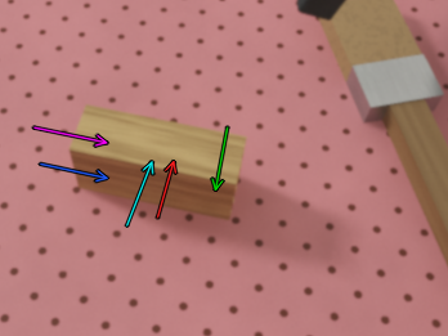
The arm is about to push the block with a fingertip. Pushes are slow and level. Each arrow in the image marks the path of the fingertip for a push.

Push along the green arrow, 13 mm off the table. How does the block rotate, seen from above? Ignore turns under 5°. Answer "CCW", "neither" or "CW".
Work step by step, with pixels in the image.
The push goes from (227, 127) to (215, 189).
In the image, it goes mostly down.
The center of mass is at (158, 163). Projected to the push's height, it's at (159, 167).
The push's line passes right of the center of mass.
Pushing down, right of the center of mass, turns it clockwise.
Answer: CW
